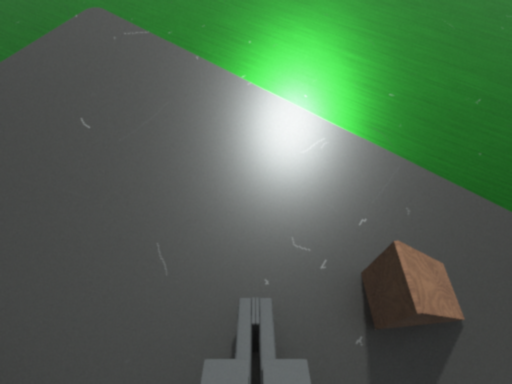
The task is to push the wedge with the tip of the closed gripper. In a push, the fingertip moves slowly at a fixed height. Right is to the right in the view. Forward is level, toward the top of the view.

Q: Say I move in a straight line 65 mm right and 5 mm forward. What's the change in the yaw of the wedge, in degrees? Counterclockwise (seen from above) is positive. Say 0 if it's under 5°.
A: 0

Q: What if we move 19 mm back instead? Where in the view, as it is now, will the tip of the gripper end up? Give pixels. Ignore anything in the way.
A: [255, 353]
